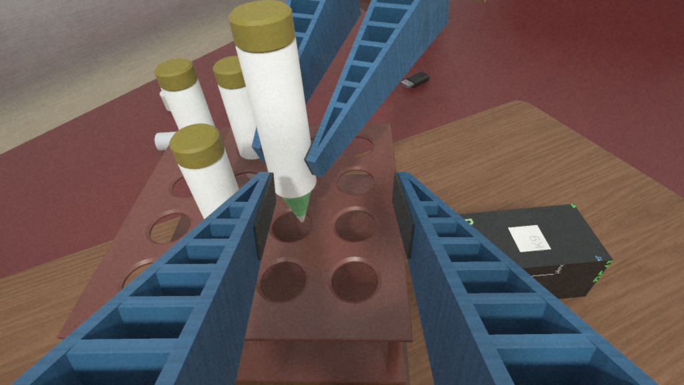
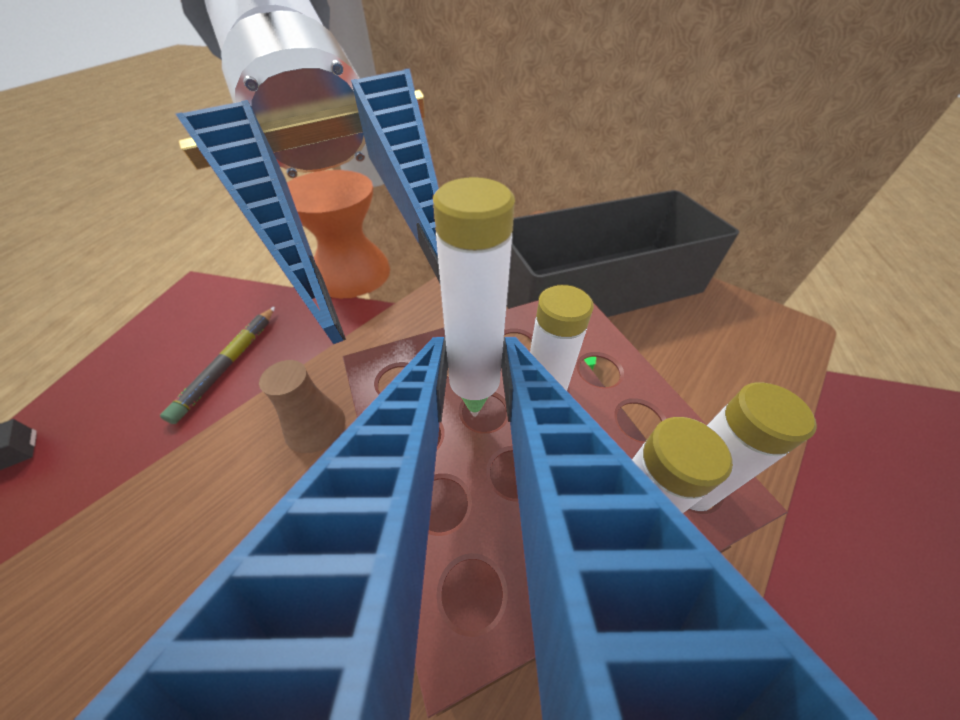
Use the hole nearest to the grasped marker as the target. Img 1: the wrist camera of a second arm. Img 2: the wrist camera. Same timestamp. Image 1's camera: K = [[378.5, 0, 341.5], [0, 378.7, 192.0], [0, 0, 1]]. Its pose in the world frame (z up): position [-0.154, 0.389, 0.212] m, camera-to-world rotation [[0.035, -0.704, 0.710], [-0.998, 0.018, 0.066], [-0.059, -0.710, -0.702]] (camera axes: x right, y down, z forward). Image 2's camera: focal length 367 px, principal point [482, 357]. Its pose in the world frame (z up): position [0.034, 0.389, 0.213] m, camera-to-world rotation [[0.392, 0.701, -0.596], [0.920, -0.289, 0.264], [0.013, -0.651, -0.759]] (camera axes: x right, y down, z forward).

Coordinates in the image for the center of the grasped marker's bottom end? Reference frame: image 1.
[302, 220]
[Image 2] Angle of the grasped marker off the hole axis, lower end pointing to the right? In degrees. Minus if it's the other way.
0
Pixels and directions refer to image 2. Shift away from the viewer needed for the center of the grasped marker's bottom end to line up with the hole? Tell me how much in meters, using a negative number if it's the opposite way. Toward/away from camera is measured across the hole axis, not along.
0.003
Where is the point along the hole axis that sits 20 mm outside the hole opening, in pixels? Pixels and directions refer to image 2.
[485, 382]
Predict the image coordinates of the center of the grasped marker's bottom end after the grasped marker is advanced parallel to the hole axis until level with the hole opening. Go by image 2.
[474, 416]
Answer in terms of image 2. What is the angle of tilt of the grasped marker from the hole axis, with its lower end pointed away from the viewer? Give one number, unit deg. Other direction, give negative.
0
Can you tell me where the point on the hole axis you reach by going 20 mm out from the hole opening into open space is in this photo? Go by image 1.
[284, 193]
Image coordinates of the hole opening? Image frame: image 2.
[484, 410]
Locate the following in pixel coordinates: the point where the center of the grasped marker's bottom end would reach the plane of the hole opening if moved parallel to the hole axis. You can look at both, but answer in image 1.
[302, 222]
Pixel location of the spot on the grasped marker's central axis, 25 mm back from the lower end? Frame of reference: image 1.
[293, 180]
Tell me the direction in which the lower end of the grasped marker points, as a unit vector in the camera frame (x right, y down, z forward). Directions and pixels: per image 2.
[-0.01, 0.65, 0.76]
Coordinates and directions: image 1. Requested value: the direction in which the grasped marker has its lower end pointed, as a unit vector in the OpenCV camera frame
[0.06, 0.71, 0.70]
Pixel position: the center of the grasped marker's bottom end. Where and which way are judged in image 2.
[474, 414]
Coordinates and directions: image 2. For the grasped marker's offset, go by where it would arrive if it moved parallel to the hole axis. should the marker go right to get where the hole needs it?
yes
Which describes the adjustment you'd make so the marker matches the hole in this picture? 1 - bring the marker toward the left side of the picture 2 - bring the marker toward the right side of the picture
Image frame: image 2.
2
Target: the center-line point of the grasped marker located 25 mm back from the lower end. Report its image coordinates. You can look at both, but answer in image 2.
[474, 377]
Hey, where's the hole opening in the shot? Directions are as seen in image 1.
[291, 224]
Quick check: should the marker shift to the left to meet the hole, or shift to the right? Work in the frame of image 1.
It should shift to the left.
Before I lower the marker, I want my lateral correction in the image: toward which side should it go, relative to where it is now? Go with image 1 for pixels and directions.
The left.
